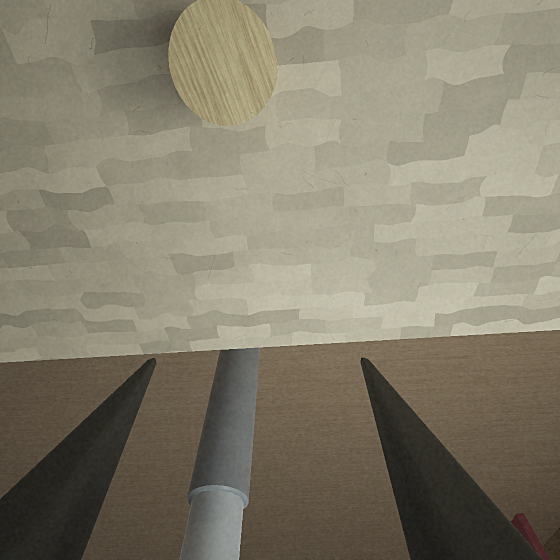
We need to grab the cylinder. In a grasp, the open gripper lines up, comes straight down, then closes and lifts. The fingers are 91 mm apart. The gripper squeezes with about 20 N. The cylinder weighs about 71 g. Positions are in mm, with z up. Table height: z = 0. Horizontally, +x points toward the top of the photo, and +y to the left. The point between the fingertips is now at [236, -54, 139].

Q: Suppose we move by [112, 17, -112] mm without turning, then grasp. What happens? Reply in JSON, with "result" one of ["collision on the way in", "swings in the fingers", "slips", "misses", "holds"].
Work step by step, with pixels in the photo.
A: Open fingertips: [150, 67] and [313, 66]
Their height above the table: 27 mm
Way in: clear.
The fingers overlap it by 29 mm from their tips.
Width at the pads: 51 mm
Once gripped, the pads press on it head-on.
Weight: about 71 g
Center of mass: [230, 68], 1 mm horizontally from the middle of where it's gripped
The pads can hold that.
Answer: {"result": "holds"}
